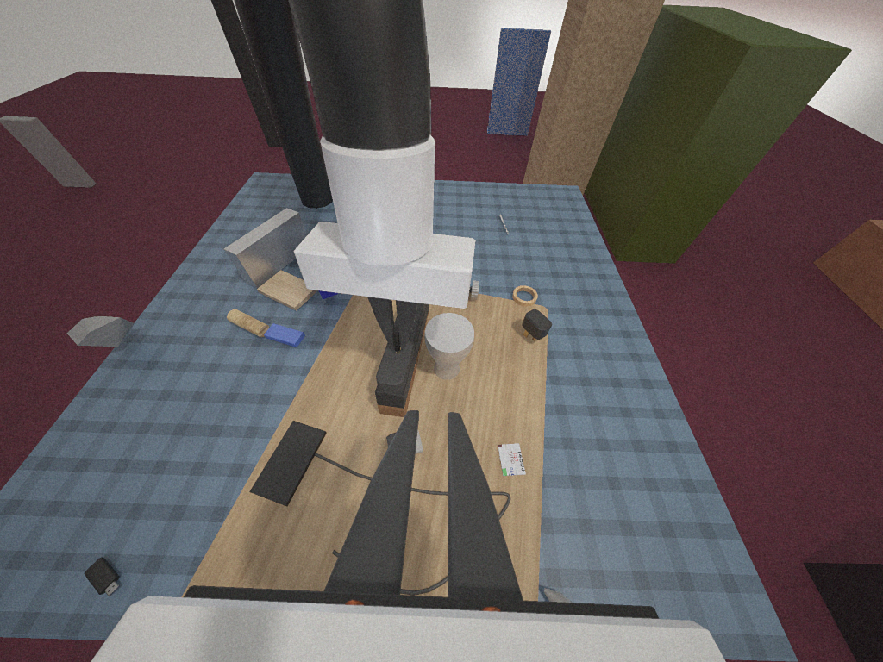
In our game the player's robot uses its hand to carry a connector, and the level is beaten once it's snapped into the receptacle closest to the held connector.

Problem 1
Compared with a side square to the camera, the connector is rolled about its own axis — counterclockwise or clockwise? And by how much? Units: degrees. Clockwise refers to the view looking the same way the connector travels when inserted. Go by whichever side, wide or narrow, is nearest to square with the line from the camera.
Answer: Hard to tell from this view: probably between 33° clockwise and 8° counterclockwise. I'd look again from closer, or from another side.
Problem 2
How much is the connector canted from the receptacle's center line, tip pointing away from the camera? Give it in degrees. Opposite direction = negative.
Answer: 0
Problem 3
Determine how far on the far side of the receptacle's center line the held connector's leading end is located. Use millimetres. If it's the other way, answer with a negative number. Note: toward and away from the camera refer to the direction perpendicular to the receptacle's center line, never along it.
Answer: 0.0
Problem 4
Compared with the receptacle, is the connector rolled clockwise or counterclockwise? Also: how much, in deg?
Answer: Hard to tell from this view: somewhere between 32° clockwise and 9° counterclockwise. I'd look again from closer, or from another side.
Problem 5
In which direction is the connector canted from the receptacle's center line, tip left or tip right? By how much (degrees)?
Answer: 0°
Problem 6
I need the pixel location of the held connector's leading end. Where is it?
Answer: [398, 350]
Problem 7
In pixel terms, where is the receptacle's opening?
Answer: [398, 350]
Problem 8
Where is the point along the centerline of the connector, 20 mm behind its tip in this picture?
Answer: [397, 338]
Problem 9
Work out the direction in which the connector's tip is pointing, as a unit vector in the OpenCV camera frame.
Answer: [-0.04, 0.69, 0.72]
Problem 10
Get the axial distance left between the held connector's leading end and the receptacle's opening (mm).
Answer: 0.2
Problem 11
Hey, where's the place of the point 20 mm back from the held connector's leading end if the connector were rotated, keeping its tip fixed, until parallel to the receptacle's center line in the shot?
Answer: [397, 338]
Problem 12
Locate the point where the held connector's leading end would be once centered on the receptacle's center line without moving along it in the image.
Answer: [398, 350]
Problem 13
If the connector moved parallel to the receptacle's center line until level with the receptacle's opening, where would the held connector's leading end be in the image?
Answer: [398, 350]
